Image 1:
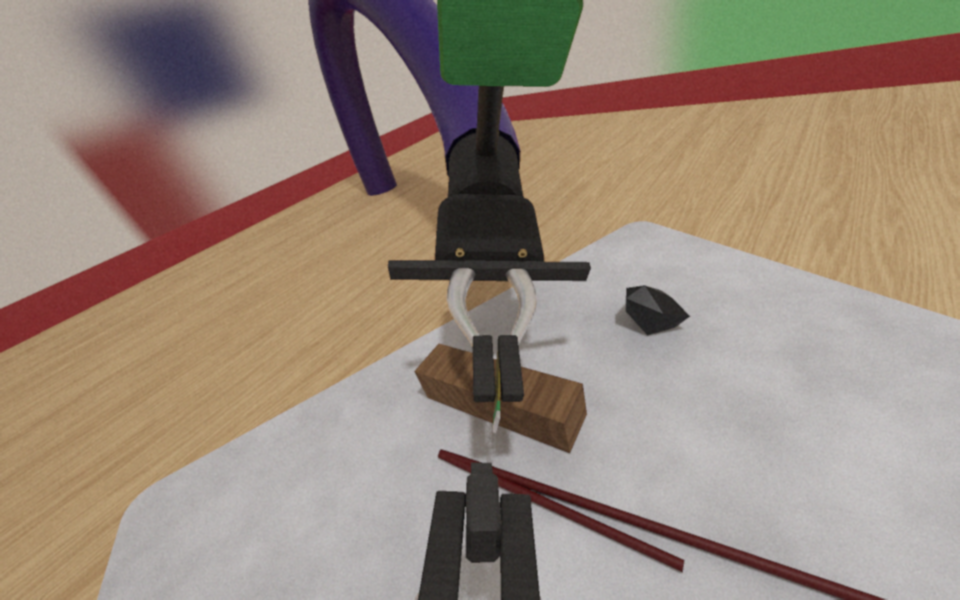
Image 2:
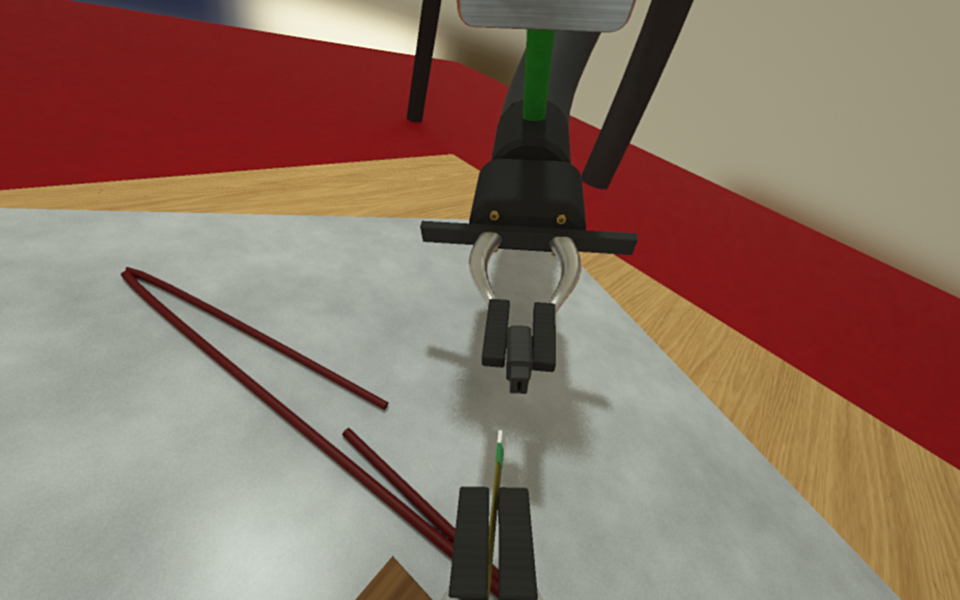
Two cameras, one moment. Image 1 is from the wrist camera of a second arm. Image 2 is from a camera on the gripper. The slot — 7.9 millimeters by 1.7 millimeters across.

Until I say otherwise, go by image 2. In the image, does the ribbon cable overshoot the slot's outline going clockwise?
No.
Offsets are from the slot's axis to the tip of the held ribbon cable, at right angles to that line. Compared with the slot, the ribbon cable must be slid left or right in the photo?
Right
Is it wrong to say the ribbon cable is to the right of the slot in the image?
Yes
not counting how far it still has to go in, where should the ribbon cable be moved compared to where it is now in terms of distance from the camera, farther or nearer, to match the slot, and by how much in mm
farther, 4 mm
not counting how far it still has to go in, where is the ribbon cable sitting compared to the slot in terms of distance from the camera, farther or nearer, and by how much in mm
nearer, 4 mm
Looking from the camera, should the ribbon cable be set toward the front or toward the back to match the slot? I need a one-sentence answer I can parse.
It should be set toward the back.
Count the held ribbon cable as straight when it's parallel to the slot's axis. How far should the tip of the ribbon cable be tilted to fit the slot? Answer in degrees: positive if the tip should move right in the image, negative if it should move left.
-5°
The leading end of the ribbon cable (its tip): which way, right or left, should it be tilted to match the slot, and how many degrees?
Left, 5°
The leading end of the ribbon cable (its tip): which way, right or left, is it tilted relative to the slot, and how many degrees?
Right, 5°
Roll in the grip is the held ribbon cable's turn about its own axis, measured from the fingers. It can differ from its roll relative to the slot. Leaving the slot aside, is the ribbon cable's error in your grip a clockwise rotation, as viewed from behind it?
No
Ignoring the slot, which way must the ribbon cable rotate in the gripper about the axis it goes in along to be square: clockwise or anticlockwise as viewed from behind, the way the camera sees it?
clockwise
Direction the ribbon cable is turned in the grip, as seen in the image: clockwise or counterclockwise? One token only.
counterclockwise
